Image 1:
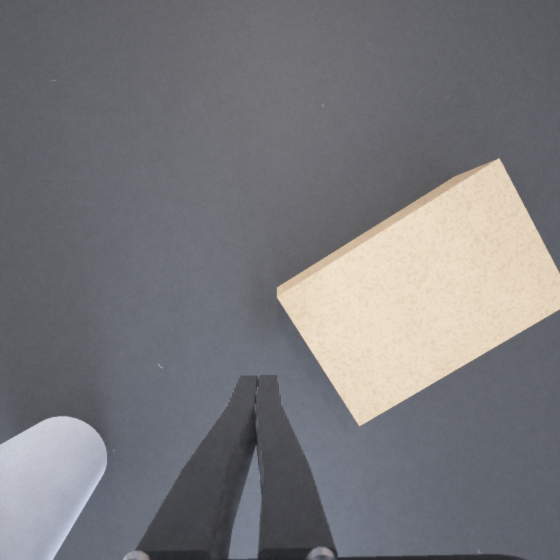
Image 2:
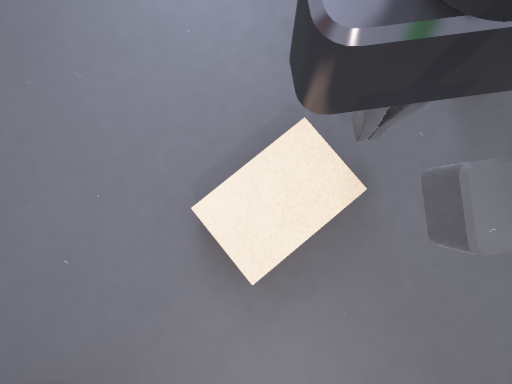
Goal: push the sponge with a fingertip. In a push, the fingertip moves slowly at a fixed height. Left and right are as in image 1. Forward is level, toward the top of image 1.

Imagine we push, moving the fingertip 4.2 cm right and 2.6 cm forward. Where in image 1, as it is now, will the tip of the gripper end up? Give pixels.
(350, 339)

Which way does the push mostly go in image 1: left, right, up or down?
right

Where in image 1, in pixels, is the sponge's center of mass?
(410, 293)

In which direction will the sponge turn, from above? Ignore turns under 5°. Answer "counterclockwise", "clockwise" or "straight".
straight
